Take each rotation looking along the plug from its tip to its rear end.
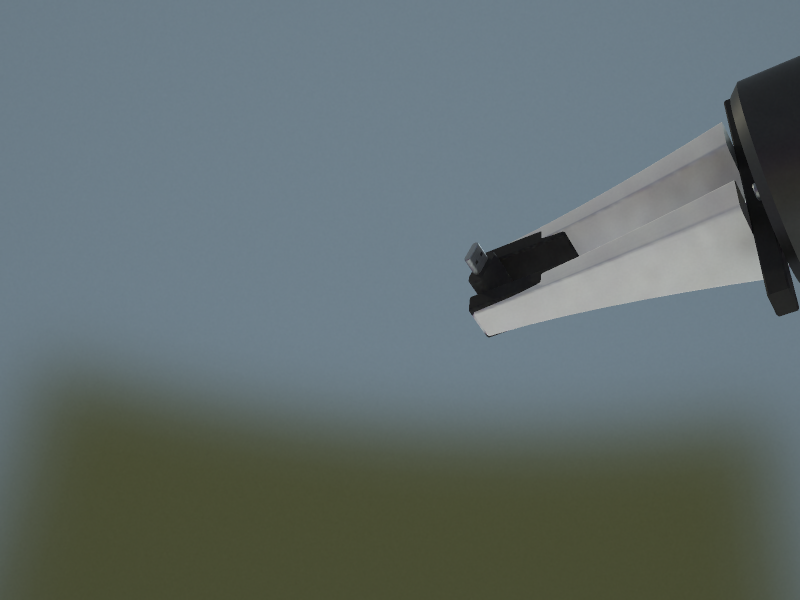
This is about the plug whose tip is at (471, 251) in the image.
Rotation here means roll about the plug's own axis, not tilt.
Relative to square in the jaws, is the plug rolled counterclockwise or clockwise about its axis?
clockwise
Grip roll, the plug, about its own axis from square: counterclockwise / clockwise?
clockwise
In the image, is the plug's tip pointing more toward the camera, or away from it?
toward
